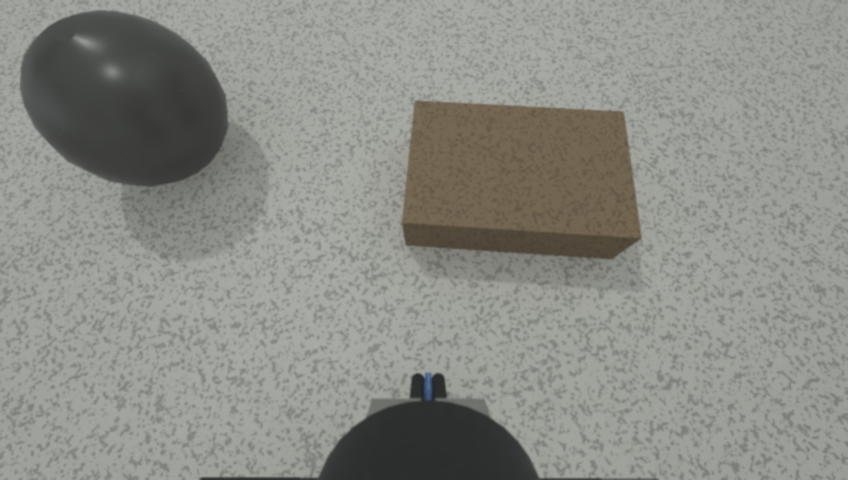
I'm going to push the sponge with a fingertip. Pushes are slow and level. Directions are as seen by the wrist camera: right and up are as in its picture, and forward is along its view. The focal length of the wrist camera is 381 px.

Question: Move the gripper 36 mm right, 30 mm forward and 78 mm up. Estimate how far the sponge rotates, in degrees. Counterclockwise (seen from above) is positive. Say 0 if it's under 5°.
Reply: 0

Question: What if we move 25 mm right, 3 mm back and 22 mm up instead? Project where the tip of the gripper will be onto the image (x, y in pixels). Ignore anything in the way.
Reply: [492, 342]
